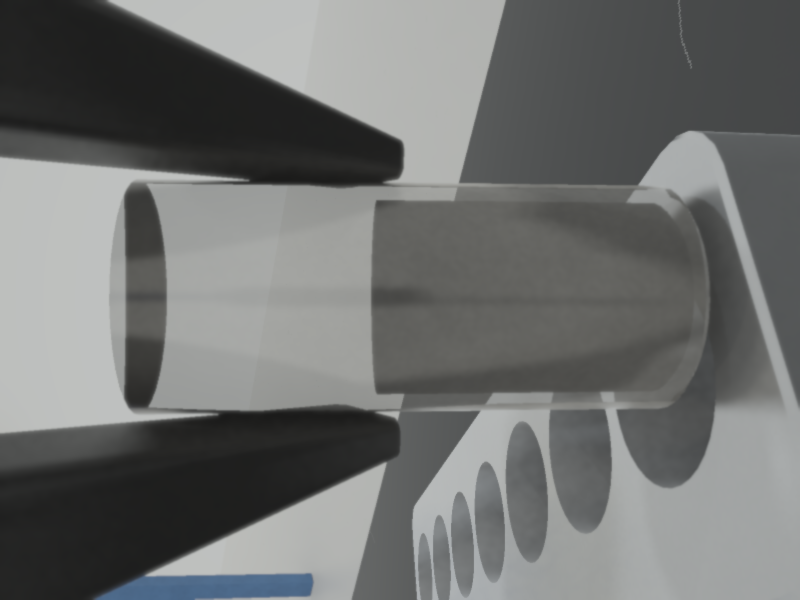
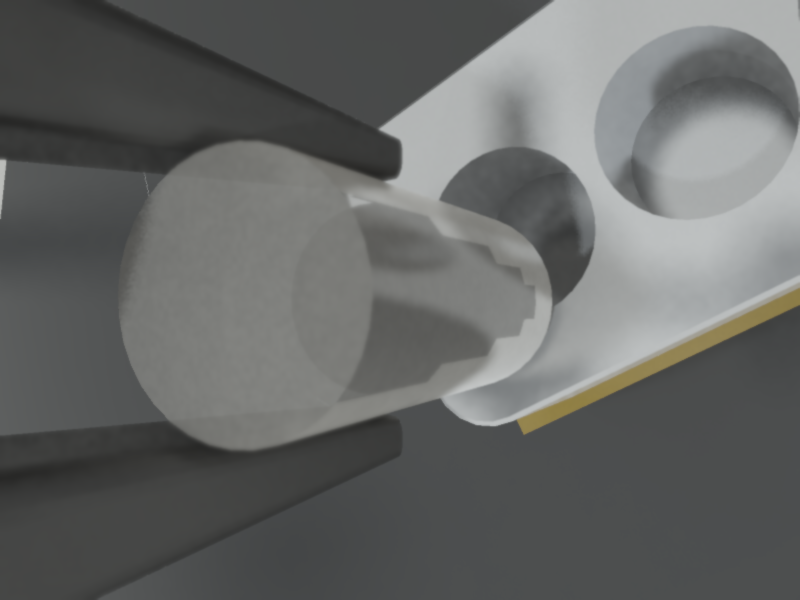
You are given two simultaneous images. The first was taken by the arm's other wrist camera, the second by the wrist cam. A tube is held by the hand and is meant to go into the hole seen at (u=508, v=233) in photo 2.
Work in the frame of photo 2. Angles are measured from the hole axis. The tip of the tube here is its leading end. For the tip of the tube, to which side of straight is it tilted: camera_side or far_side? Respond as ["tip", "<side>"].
["tip", "far_side"]

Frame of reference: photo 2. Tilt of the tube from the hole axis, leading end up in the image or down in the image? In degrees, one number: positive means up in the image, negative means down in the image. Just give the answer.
-1

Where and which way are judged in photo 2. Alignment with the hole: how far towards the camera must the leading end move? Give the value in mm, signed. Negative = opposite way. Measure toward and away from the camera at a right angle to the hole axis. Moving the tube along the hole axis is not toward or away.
4.0

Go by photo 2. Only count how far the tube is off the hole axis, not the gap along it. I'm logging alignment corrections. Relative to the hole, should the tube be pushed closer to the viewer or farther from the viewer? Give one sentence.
It should be pushed closer to the viewer.

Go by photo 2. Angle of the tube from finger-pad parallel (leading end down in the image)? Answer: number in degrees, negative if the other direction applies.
1
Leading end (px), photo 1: (661, 297)
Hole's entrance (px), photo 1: (657, 379)
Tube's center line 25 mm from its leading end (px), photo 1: (444, 297)
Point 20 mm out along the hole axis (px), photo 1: (497, 380)
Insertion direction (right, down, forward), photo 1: [0.99, 0.01, 0.14]
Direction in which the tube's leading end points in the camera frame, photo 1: [1.00, 0.00, 0.09]
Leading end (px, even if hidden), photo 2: (470, 300)
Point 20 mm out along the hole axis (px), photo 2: (454, 221)
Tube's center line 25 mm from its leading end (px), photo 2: (401, 299)
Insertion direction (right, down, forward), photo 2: [0.47, 0.01, 0.88]
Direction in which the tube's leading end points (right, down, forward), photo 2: [0.42, 0.01, 0.91]
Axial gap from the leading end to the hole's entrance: 2.3 mm
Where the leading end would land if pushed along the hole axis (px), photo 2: (476, 300)
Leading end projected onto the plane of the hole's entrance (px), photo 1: (680, 297)
